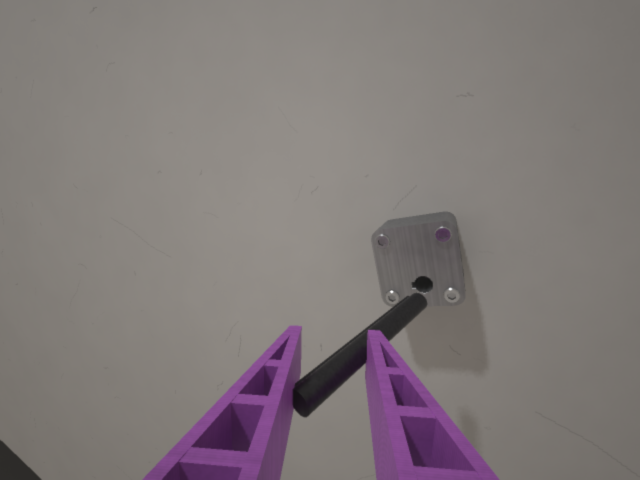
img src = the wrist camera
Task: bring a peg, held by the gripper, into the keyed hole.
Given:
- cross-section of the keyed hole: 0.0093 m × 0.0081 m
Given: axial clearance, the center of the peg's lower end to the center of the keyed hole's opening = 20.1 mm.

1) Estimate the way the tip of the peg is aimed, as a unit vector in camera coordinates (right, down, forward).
[0.68, -0.24, 0.69]

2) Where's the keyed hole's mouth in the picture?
(423, 284)

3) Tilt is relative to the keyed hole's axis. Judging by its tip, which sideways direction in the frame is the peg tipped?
Right

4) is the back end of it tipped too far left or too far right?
left

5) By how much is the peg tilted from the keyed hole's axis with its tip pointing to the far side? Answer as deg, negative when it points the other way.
-6

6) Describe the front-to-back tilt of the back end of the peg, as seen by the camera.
Leaning away from the camera

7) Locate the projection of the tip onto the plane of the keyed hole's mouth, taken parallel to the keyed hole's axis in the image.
(423, 282)

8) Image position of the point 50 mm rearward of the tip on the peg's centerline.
(337, 370)

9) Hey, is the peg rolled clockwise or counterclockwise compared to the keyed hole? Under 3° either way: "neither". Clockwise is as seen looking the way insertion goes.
Clockwise

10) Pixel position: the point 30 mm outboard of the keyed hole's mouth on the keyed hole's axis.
(416, 315)

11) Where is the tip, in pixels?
(418, 301)

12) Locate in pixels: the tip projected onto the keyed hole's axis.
(418, 303)
